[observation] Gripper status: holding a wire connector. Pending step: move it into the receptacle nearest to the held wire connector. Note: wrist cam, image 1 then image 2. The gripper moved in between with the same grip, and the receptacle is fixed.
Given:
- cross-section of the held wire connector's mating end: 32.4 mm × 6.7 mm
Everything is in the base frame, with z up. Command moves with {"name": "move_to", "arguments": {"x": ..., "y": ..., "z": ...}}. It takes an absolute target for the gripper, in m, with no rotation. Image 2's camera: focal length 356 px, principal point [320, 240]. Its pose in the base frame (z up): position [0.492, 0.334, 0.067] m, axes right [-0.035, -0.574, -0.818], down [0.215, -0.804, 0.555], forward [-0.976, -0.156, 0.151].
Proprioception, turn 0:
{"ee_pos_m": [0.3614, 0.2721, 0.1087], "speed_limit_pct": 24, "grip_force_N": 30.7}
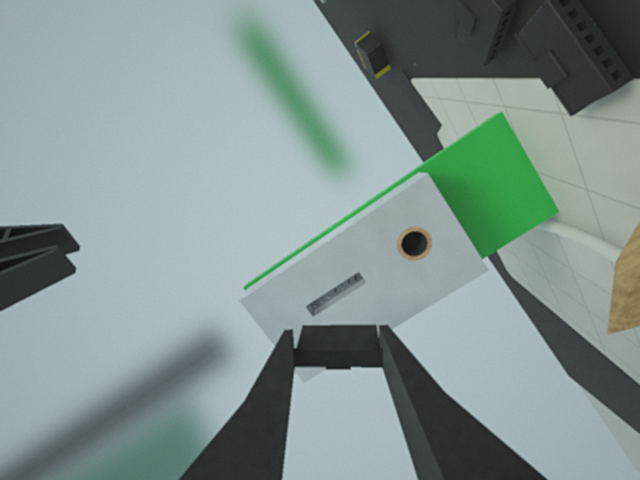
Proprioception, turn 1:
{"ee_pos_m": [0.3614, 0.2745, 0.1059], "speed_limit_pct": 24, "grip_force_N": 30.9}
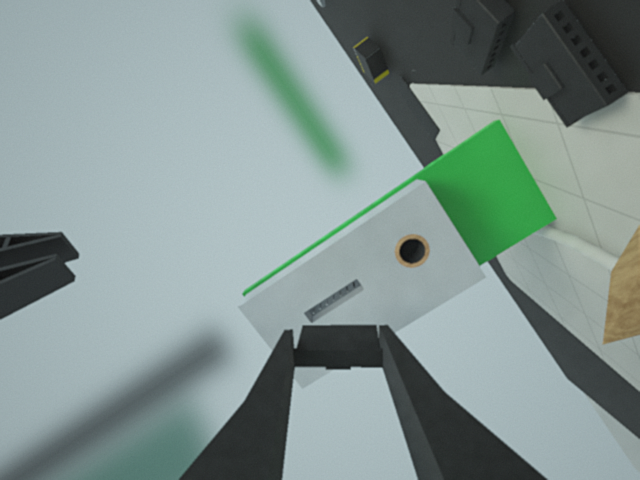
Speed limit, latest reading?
24%
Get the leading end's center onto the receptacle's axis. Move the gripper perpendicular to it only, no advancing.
{"name": "move_to", "arguments": {"x": 0.3614, "y": 0.2785, "z": 0.1060}}
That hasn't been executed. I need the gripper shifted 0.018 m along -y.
{"name": "move_to", "arguments": {"x": 0.3614, "y": 0.2565, "z": 0.1059}}
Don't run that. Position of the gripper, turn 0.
[0.3614, 0.2721, 0.1087]
